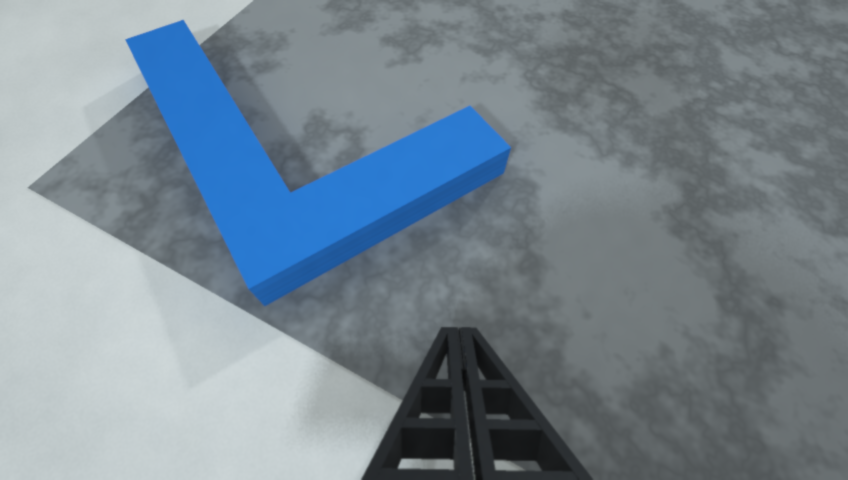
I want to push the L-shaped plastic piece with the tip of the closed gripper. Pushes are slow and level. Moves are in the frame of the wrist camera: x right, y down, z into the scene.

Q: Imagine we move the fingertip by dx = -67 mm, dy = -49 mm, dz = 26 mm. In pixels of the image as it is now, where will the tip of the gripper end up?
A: (251, 171)

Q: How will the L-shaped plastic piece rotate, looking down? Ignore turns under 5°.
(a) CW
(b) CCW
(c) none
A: a

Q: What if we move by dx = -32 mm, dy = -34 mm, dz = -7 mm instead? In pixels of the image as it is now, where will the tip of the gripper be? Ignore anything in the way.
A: (334, 211)
